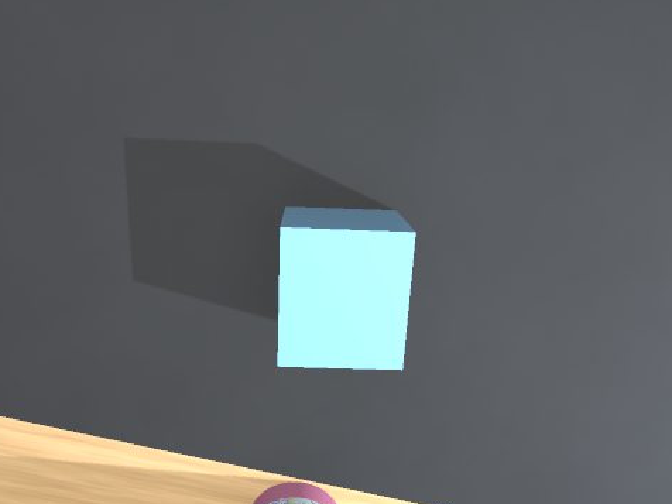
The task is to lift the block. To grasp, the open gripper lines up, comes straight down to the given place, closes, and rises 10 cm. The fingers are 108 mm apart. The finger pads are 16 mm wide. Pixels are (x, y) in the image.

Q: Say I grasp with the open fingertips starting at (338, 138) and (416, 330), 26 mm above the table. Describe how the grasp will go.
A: It slips out as the fingers close.
